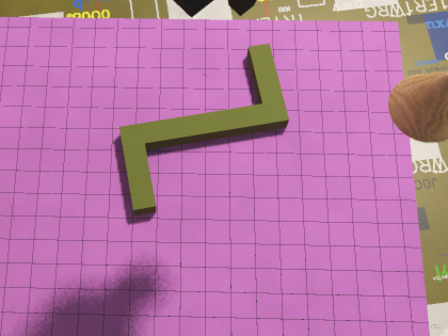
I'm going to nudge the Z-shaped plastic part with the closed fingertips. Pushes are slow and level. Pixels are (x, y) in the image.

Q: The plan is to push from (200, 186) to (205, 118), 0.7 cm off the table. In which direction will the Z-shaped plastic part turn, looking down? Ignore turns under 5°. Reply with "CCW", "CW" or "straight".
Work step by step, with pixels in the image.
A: In the image, it goes mostly up.
The center of mass is at (203, 127).
The push's line passes through the center of mass.
Pushing up, through the center of mass, slides it with almost no turn.
Answer: straight
